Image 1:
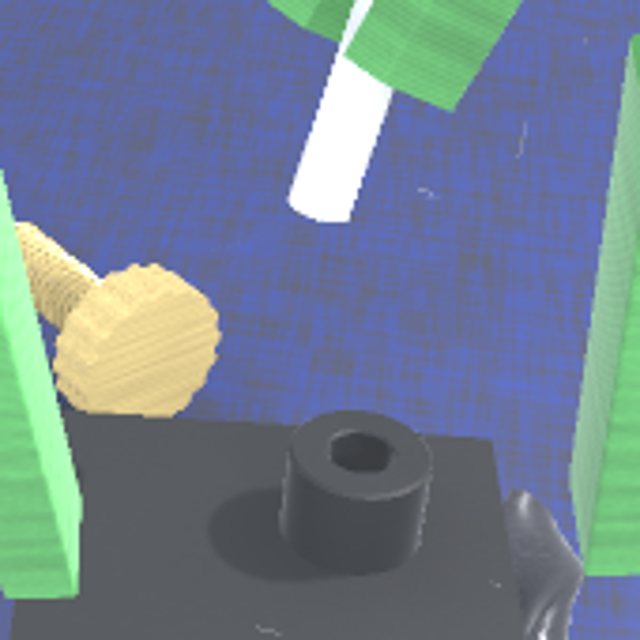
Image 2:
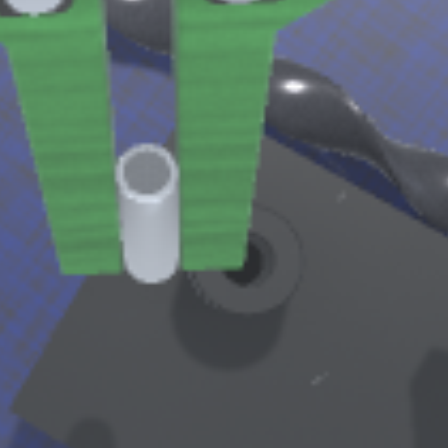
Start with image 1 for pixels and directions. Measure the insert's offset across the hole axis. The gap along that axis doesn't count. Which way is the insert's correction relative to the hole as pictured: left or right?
Right

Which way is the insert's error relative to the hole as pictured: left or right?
Left

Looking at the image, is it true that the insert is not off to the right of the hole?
Yes

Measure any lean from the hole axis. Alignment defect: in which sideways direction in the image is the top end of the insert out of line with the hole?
Right

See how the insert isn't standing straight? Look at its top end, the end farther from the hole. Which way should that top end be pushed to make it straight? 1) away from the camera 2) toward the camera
2

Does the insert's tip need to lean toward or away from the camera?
It needs to lean away from the camera.

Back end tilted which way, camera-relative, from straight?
Away from the camera.

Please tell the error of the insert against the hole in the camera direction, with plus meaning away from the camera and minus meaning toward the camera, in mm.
+10 mm

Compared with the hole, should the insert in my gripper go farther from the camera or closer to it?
It should go closer to the camera.

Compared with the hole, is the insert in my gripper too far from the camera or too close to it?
It's too far from the camera.
